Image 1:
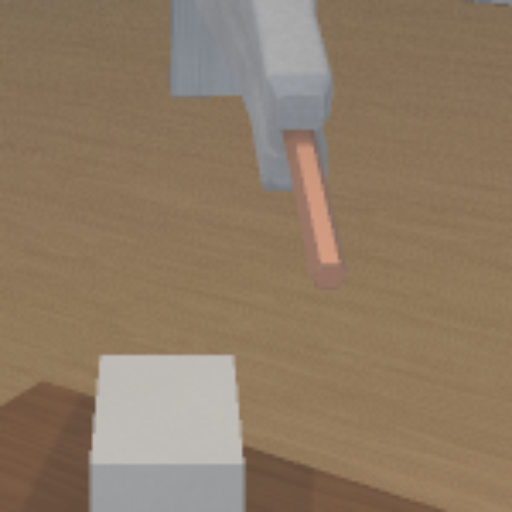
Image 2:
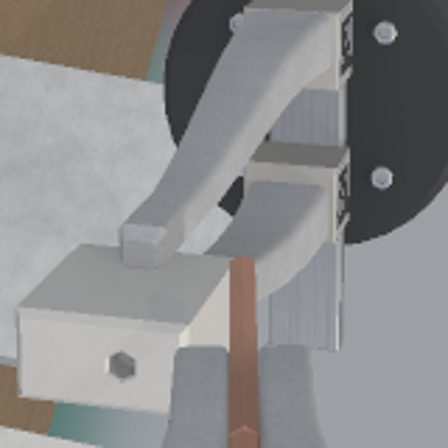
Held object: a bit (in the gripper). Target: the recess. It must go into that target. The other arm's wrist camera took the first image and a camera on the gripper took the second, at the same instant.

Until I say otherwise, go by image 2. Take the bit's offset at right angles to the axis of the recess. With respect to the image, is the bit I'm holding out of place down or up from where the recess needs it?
up
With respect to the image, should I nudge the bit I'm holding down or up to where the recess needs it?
down
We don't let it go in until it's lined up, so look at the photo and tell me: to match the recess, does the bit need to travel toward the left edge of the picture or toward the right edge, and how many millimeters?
Toward the left edge, 18 mm
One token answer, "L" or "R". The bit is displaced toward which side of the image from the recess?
R
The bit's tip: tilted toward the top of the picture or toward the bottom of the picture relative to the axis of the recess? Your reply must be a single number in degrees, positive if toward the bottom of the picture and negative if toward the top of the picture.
-3
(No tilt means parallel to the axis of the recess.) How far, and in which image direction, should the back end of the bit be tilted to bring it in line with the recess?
15° to the left
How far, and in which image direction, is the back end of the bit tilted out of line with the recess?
15° to the right
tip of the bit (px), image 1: [329, 277]
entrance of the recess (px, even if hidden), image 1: [167, 437]
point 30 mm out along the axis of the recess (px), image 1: [167, 334]
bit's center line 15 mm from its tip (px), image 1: [313, 200]
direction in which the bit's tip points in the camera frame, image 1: [0.04, 0.49, -0.87]
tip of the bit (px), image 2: [242, 266]
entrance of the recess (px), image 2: [120, 366]
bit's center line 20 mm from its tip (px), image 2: [243, 334]
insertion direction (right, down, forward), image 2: [0.23, -0.19, 0.96]
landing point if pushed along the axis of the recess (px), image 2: [243, 265]
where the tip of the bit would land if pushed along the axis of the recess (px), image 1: [329, 279]
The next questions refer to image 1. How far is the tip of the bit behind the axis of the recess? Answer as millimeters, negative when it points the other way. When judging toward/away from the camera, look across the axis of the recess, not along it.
-15
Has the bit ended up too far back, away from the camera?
No
